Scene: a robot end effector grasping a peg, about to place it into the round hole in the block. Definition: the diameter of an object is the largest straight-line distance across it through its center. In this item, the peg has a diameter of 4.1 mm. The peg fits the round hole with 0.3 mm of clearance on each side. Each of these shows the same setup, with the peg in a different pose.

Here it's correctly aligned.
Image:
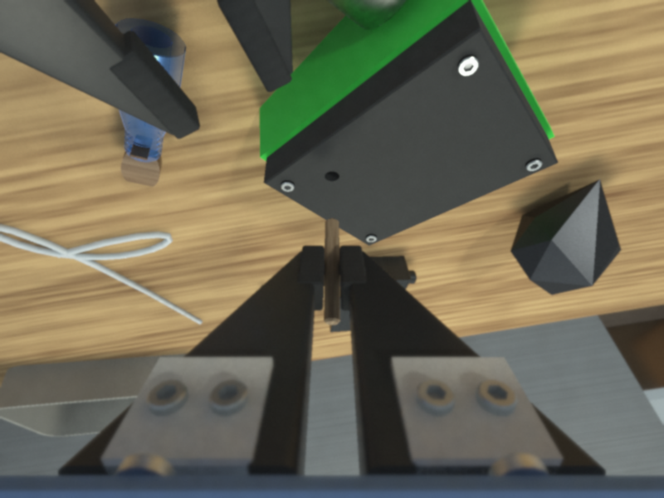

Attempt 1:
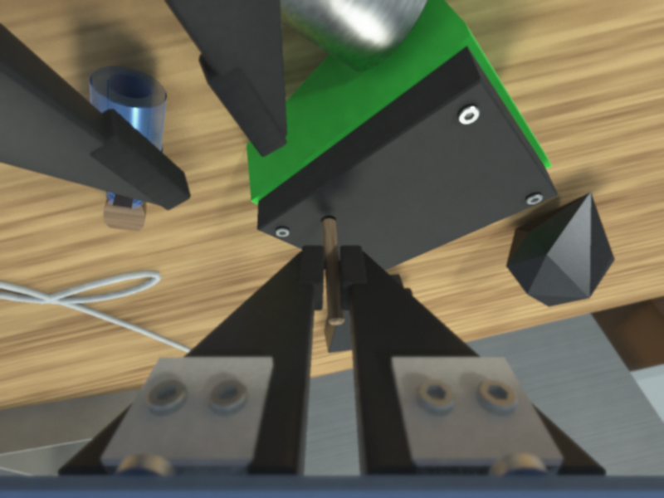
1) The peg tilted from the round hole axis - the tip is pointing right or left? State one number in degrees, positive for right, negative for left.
+0.1
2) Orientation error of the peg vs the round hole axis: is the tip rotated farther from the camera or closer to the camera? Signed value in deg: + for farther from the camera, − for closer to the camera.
-0.6
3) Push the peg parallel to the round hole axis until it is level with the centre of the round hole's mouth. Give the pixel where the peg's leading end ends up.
(328, 213)

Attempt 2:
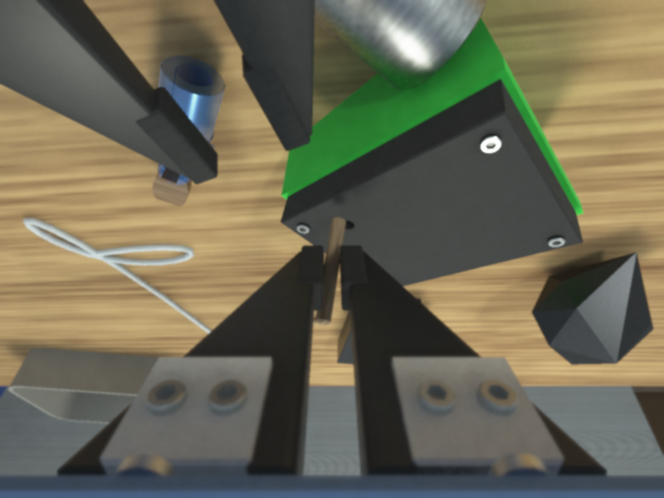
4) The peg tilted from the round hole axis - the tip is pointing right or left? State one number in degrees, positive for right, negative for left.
-1.0
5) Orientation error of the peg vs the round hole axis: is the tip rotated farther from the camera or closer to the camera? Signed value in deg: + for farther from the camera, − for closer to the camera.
-7.2
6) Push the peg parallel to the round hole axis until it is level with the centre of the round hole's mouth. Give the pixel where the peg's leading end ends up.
(341, 206)

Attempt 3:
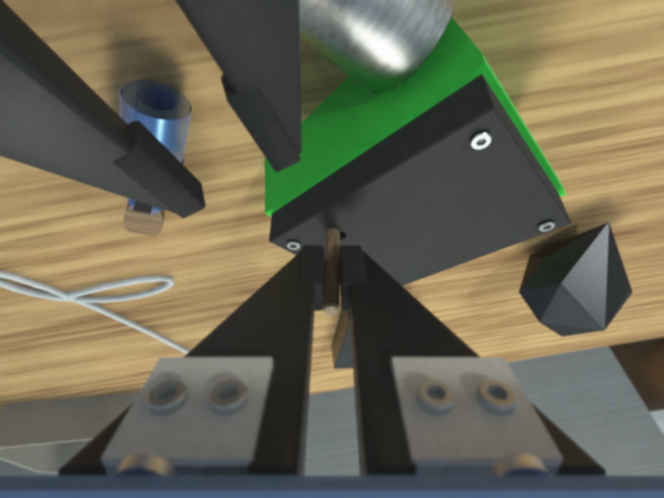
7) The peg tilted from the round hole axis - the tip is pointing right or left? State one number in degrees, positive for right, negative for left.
+0.7
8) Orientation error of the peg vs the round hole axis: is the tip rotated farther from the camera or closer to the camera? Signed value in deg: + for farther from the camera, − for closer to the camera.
+18.4
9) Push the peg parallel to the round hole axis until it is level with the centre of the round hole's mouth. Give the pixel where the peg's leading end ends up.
(332, 230)

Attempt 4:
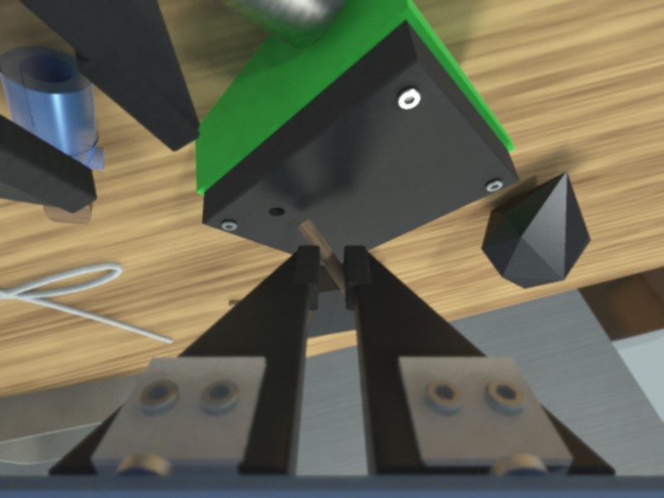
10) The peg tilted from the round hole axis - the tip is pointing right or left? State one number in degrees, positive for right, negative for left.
-30.1
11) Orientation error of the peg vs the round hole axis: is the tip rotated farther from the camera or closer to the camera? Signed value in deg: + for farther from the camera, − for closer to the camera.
-10.9
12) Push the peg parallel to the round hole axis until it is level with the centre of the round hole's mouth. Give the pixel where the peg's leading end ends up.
(302, 210)

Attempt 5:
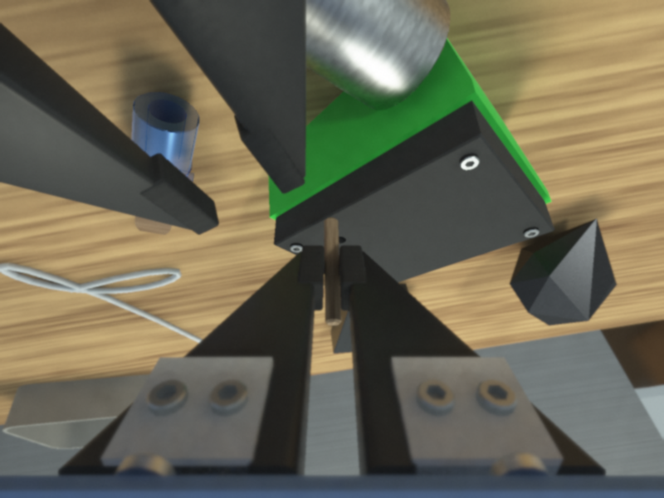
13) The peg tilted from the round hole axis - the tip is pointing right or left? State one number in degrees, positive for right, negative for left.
-1.2
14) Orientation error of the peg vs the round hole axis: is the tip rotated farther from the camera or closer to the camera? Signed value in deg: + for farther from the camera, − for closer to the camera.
-1.3
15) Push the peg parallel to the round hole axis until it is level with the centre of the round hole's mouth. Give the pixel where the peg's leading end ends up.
(331, 213)

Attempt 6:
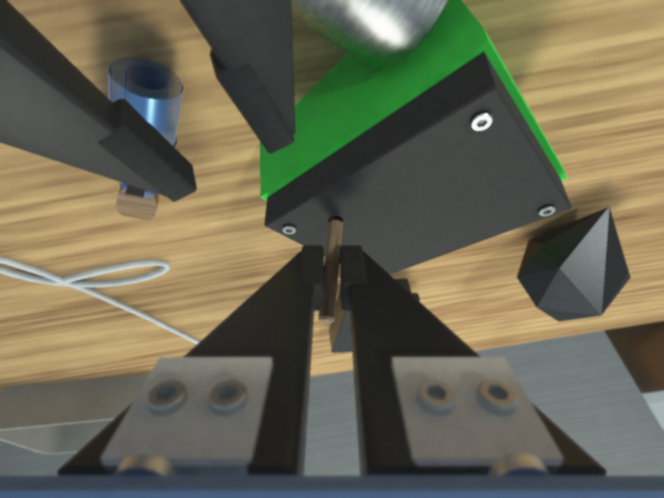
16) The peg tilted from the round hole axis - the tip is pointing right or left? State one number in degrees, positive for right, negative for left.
+5.1
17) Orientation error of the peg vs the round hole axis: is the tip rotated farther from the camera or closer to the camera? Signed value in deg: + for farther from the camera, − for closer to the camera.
+3.3
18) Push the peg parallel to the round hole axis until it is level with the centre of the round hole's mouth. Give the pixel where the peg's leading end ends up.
(336, 215)

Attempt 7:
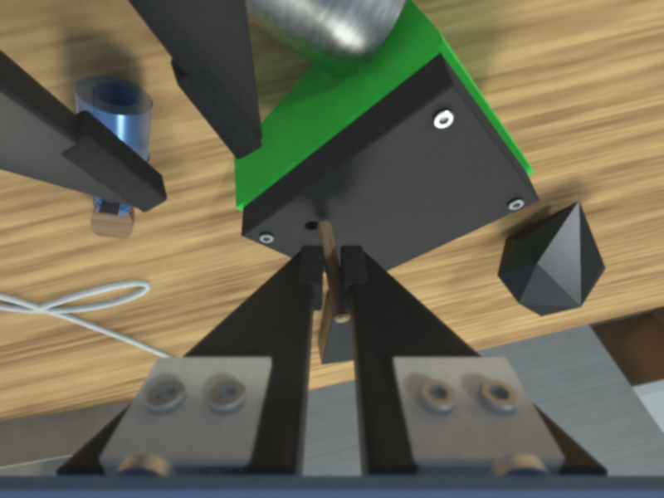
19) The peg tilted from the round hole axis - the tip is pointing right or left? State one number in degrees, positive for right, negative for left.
-5.3
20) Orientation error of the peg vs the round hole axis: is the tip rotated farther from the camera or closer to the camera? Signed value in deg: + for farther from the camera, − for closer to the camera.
+2.9
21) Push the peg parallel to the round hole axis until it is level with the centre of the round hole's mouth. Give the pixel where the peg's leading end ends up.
(323, 218)
